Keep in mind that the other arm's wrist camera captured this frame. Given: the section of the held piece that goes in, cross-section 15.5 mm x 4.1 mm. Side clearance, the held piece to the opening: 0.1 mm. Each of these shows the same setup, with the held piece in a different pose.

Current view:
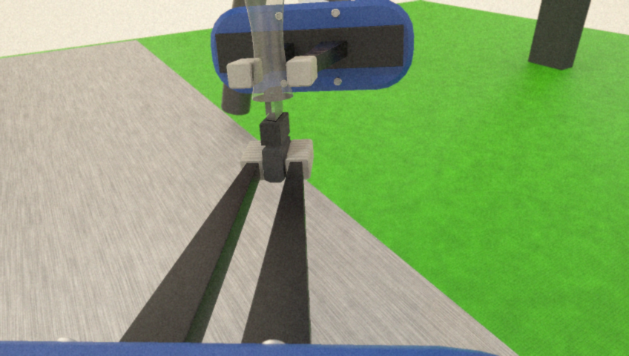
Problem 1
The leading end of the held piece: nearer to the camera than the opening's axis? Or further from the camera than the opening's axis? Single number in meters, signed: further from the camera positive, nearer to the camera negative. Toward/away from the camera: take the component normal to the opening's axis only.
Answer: 0.000
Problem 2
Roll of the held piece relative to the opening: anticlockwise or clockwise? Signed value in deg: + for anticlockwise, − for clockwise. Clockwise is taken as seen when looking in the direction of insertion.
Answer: 0
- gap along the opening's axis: 0.000 m

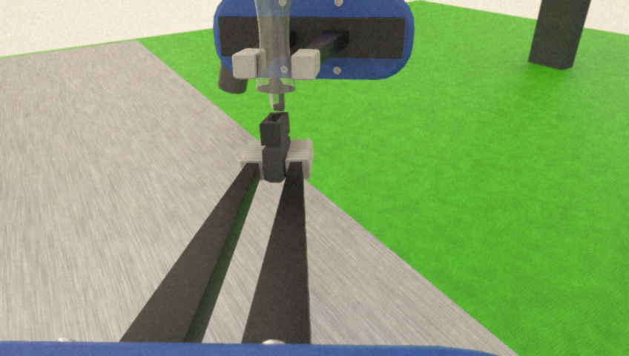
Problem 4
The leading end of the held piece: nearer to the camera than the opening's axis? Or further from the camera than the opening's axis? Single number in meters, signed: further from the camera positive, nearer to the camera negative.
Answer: 0.007
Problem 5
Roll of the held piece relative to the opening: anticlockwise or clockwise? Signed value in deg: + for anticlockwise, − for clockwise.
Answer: 19
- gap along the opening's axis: 0.002 m

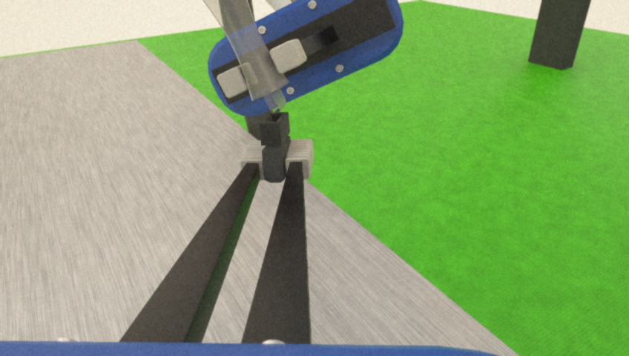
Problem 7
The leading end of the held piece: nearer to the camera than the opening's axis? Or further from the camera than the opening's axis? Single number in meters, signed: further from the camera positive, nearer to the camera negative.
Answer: -0.001
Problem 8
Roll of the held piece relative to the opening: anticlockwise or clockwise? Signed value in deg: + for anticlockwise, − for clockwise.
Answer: 1
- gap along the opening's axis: 0.003 m

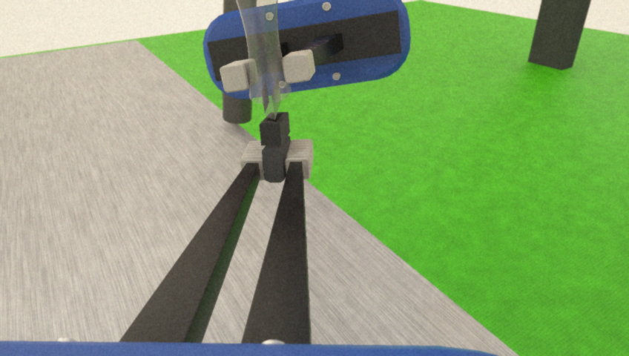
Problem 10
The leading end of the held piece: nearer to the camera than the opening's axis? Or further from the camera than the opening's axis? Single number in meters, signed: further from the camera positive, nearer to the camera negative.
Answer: -0.002
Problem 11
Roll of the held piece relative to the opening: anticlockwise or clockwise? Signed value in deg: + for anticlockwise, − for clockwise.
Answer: 1
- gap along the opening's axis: 0.003 m

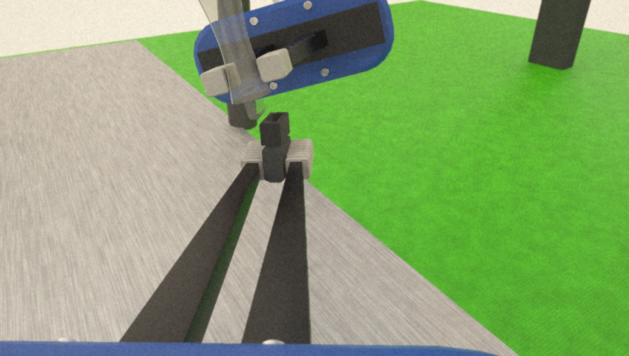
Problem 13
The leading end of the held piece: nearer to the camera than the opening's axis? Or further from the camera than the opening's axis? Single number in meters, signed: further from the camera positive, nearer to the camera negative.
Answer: 0.002
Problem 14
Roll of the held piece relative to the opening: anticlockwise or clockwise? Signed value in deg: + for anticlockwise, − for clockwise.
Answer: 1
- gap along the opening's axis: 0.001 m

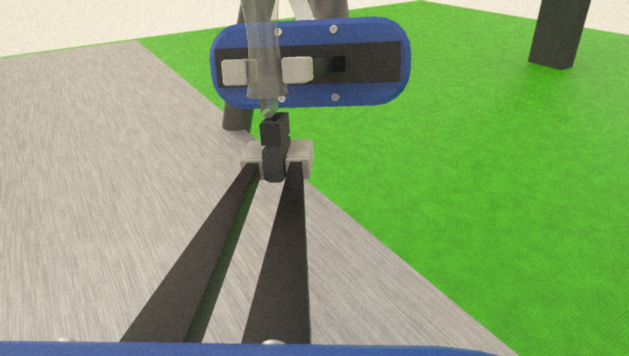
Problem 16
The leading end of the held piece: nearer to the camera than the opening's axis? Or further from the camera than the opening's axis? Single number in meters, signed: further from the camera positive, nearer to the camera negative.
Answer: -0.001
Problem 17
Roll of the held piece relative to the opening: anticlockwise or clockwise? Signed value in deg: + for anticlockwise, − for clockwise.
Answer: 0
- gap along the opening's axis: 0.002 m

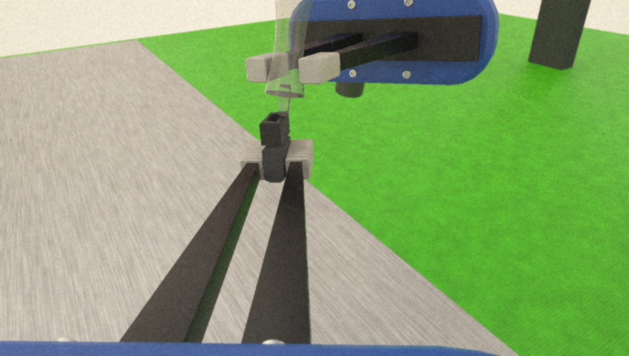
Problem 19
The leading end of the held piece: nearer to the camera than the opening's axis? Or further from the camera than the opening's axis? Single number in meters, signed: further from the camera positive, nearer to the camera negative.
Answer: 0.002
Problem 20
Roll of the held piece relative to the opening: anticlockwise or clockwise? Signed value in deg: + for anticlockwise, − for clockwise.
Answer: 10
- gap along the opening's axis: 0.001 m

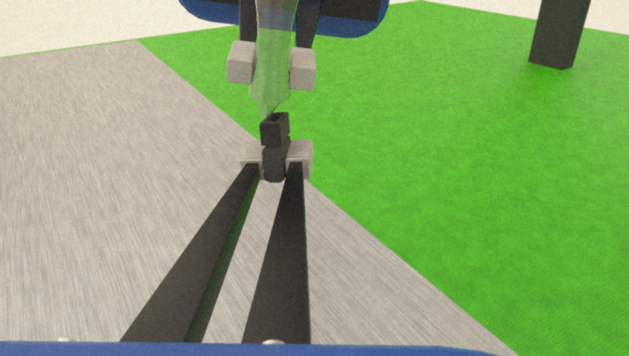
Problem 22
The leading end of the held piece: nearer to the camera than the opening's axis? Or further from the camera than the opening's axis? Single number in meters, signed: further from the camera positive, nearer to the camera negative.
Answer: 0.002
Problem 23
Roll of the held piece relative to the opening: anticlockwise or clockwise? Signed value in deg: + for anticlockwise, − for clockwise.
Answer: -11
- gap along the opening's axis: 0.002 m
